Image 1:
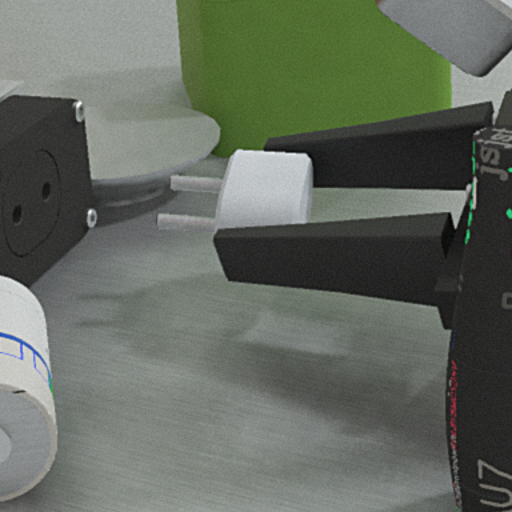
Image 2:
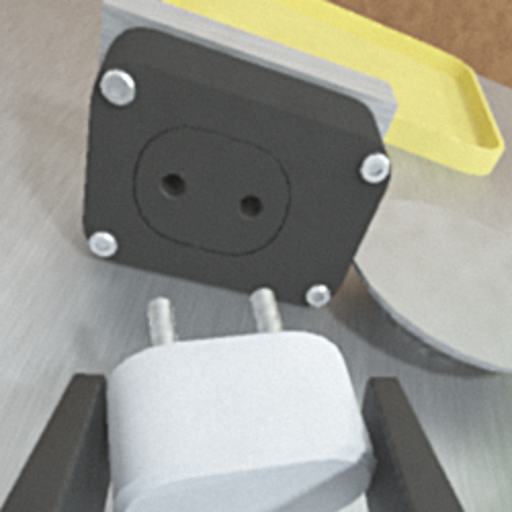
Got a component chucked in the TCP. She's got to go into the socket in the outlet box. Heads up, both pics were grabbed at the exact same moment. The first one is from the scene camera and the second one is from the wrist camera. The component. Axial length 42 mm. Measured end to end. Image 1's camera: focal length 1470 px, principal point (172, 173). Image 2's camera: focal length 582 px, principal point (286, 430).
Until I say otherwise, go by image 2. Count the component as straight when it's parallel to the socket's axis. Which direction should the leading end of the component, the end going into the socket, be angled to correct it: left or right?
right

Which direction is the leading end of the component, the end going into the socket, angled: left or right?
left
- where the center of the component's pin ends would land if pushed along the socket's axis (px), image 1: (31, 189)
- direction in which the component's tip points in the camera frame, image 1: [-0.98, -0.07, 0.21]
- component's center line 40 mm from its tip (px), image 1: (296, 210)
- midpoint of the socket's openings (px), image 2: (212, 197)
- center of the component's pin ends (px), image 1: (164, 201)
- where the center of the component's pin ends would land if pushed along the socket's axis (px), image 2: (218, 179)
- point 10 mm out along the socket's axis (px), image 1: (60, 205)

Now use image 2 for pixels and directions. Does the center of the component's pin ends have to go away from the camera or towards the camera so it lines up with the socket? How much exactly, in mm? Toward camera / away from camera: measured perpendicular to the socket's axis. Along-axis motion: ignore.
away, 4.6 mm

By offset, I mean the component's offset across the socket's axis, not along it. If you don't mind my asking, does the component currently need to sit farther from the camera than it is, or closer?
farther
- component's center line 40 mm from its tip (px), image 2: (248, 489)

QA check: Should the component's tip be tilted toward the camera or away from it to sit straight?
The tip should be tilted 5° away from the camera.

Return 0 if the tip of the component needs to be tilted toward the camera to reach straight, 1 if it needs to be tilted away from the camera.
1
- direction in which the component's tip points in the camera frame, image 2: [-0.21, -0.82, 0.53]
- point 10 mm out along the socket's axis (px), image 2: (211, 219)

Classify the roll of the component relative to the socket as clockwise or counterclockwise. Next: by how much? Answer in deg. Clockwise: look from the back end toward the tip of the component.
counterclockwise, 14°

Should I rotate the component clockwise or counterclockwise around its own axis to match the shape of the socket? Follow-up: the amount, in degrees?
clockwise, 14°
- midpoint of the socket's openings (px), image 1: (32, 203)
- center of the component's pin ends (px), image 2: (211, 300)
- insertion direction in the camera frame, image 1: [-0.92, -0.08, 0.39]
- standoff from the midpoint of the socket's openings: 45.4 mm

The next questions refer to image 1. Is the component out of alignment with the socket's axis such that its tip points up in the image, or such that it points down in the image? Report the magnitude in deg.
down, 1°
